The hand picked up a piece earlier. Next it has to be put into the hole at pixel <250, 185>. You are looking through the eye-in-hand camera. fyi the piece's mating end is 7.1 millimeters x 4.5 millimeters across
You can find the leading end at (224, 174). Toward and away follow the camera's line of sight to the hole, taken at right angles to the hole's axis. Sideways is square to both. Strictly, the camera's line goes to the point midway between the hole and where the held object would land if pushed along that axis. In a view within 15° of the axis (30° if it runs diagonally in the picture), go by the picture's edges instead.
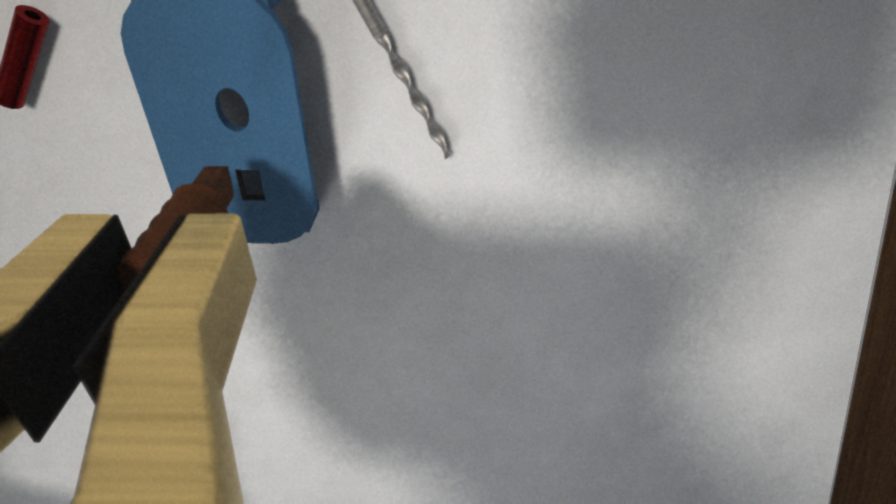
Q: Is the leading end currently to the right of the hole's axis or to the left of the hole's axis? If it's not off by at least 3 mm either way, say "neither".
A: Left
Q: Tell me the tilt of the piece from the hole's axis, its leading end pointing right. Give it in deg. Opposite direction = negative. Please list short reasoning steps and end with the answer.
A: Leading end at (224, 174)
10 mm back along its center line: (208, 198)
If it were straight, that would be at (205, 198)
The difference has a component of 1.9 px right
At about 5.41 px/mm, that's 1.9 / 5.41 = 0.4 mm
Its back end leans asin(0.4 / 10) = 2° that way, so its leading end points left
Final answer: -2
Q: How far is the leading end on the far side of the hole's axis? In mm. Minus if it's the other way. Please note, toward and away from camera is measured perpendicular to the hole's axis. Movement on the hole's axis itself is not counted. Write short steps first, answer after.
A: Leading end at (224, 174), hole at (250, 185)
Gap along the axis ≈ 10.6 mm
Pushed straight in, it lands at (241, 152)
Its miss has a component of 22.3 px to the near side
Scale that way ≈ 3.51 px/mm
Offset = 22.3 / 3.51 = 6.4 mm
Final answer: -6.4
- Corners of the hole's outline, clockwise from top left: (235, 170), (258, 170), (264, 199), (243, 199)
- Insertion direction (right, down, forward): [0.06, -0.60, 0.80]
